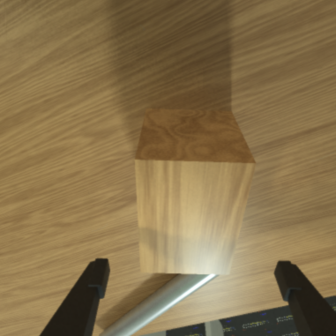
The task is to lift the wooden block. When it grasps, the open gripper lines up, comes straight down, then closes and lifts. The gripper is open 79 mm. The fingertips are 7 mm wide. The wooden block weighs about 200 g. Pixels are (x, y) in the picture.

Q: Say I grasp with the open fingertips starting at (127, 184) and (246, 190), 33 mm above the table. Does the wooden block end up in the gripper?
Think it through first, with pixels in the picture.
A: Way in: clear.
The fingers overlap it by 38 mm from their tips.
Width at the pads: 56 mm
Once gripped, the pads press on it head-on.
Weight: about 200 g
Center of mass: (187, 190), 3 mm horizontally from the middle of where it's gripped
The pads can hold that.
Answer: Yes.
